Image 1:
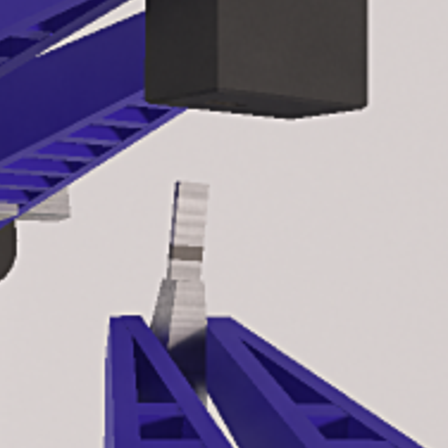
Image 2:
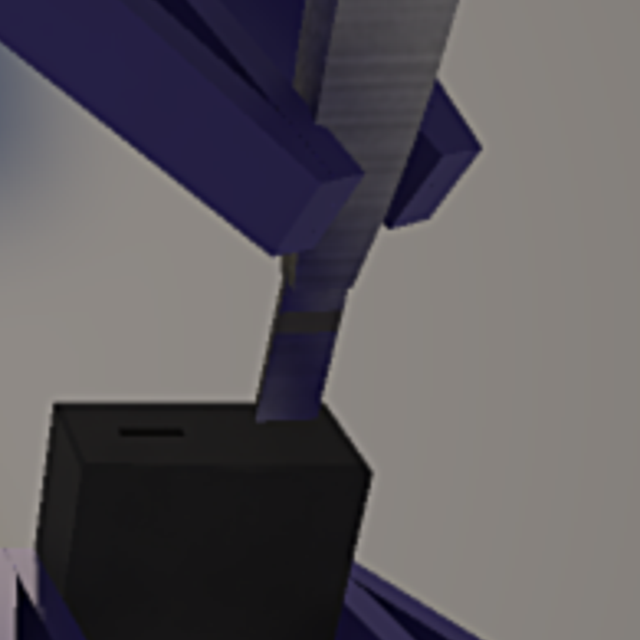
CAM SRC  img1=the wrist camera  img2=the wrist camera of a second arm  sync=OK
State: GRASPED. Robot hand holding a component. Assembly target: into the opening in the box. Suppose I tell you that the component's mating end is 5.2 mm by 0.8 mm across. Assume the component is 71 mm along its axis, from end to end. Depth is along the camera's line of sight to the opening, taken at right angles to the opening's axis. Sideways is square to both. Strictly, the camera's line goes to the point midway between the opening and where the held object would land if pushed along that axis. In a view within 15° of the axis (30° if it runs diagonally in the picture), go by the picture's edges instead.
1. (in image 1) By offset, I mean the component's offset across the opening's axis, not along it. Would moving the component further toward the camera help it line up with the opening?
Yes
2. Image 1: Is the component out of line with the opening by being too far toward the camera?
No
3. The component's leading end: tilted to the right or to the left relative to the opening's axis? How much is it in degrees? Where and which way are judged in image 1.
right, 5°
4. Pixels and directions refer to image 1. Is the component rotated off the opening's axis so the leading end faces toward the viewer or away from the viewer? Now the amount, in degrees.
toward, 3°
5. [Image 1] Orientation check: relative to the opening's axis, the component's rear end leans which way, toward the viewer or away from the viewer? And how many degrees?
away, 3°
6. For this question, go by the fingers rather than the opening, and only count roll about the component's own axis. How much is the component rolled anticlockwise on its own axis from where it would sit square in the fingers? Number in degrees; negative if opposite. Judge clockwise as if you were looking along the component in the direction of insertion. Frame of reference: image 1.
-25
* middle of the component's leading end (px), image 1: x=192, y=182
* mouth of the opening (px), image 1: x=224, y=103
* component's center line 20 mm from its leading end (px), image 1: x=178, y=329
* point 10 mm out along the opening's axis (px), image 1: x=224, y=183
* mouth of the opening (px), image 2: x=151, y=432
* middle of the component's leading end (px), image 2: x=284, y=417
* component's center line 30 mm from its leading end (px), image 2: x=361, y=84
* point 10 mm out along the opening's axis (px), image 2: x=167, y=334
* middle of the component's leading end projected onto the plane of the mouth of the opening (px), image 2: x=266, y=505
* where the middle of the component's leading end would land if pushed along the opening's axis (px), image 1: x=193, y=119
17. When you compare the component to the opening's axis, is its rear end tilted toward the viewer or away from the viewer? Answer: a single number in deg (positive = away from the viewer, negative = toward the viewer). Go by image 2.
-6
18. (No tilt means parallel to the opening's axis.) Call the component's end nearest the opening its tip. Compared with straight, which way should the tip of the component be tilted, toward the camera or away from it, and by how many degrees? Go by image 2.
Toward the camera, 6°
